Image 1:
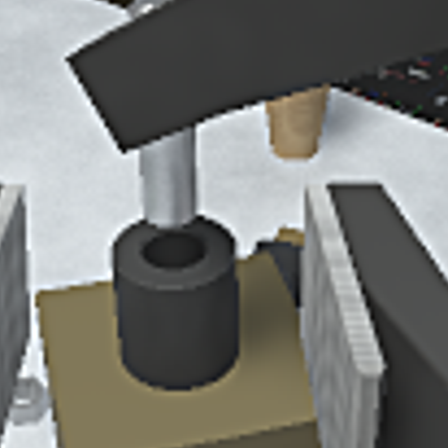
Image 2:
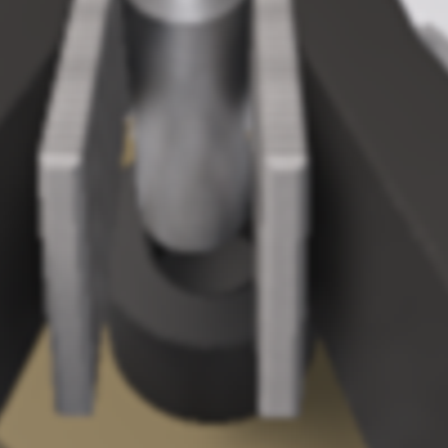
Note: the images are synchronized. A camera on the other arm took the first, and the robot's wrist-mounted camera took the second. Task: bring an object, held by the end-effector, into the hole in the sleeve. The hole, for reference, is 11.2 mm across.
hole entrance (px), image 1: (173, 247)
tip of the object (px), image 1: (171, 219)
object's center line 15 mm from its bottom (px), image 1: (166, 143)
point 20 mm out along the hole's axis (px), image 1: (168, 150)
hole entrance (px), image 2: (211, 236)
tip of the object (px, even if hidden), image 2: (193, 211)
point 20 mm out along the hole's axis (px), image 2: (209, 137)
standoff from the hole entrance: 7 mm
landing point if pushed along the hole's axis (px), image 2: (195, 244)
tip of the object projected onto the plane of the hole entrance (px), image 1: (173, 253)
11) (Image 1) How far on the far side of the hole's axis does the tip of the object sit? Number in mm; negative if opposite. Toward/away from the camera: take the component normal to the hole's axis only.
-2
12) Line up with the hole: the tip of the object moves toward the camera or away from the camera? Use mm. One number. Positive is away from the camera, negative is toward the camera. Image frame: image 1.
2
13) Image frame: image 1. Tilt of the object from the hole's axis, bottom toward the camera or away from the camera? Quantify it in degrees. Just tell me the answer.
toward, 0.3°
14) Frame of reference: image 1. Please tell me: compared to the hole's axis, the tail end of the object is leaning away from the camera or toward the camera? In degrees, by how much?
away, 0.3°
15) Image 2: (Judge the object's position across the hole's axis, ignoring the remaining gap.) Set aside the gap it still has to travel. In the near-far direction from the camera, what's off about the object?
It's too near the camera.
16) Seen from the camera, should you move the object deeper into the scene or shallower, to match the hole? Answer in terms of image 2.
Deeper
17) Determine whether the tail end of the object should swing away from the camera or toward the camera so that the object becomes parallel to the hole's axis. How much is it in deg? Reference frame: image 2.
toward, 0.5°
